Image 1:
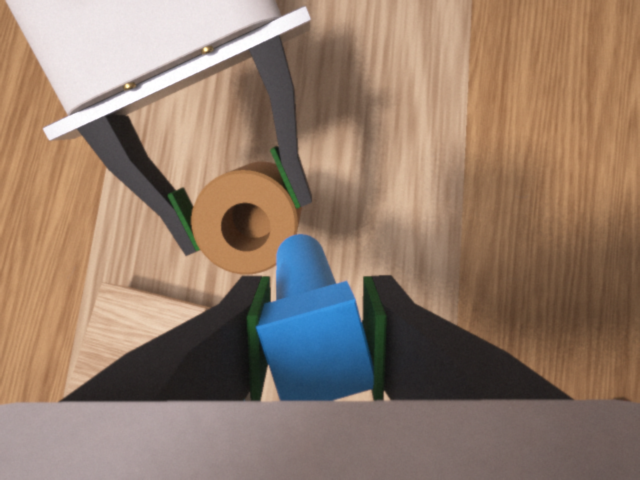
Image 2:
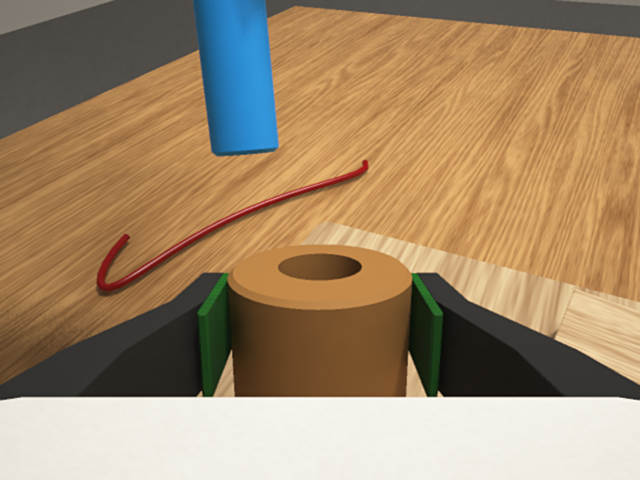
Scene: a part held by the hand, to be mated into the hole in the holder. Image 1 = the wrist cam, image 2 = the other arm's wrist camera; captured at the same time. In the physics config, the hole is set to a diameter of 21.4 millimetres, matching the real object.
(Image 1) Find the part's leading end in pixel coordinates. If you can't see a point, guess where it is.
(300, 256)
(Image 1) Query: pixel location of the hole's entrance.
(245, 227)
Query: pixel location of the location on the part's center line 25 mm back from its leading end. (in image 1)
(304, 276)
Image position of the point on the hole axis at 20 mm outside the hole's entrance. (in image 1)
(238, 237)
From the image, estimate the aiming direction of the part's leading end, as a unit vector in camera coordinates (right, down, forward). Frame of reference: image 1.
[-0.09, -0.22, 0.97]
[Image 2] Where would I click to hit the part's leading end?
(246, 153)
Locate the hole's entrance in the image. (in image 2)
(319, 265)
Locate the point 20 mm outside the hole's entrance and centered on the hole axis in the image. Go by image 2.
(319, 187)
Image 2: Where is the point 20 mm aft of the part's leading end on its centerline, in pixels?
(237, 75)
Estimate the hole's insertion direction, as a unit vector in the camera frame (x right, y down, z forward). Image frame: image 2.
[0.00, 0.96, 0.27]
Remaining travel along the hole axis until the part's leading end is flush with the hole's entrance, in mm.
26.9 mm
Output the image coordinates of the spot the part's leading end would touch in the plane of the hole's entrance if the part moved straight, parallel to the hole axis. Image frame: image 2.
(250, 249)
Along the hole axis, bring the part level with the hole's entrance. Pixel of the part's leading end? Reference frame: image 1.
(302, 241)
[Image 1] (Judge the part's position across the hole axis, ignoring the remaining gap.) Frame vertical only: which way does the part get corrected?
Toward the top
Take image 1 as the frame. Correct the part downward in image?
No
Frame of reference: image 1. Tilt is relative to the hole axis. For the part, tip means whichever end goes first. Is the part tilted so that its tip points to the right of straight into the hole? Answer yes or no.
no
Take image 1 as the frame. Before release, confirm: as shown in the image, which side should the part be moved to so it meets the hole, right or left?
Left
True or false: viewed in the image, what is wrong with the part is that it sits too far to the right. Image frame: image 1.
True
